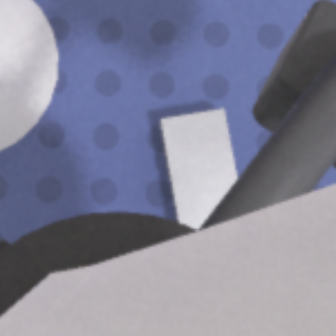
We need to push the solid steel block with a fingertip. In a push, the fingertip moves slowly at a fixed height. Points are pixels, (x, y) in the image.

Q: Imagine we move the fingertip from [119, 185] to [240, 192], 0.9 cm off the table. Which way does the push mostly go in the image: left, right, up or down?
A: right

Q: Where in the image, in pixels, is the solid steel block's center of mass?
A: [202, 175]

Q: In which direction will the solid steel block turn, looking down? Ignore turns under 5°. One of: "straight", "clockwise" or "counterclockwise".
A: counterclockwise
